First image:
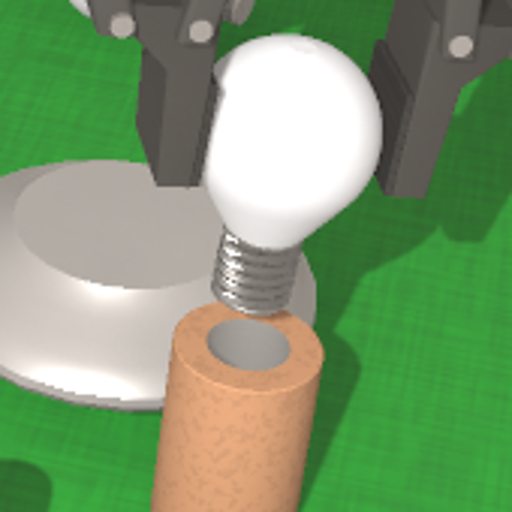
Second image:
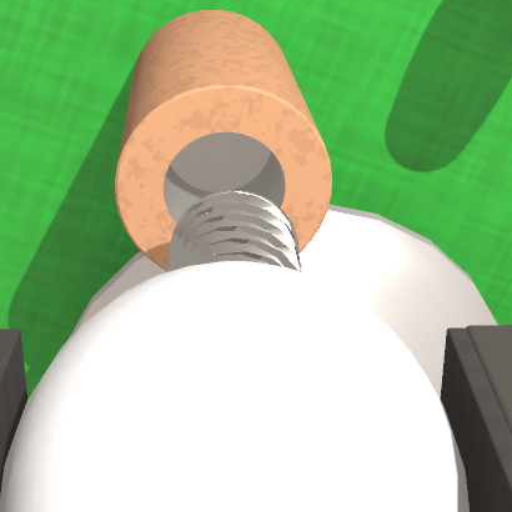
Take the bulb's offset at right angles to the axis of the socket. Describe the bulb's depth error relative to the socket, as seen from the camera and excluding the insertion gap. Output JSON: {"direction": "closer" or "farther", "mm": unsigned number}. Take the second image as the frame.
{"direction": "farther", "mm": 2.5}

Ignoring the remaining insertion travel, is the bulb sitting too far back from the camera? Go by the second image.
Yes.

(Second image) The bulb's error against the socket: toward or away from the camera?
Away

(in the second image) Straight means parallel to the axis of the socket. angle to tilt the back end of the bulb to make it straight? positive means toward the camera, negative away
+2°

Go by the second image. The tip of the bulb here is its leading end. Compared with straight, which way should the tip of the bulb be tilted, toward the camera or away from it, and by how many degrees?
Away from the camera, 2°

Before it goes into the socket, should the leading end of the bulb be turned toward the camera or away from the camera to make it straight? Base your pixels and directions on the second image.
away

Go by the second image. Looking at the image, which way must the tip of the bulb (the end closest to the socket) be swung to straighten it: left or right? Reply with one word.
left
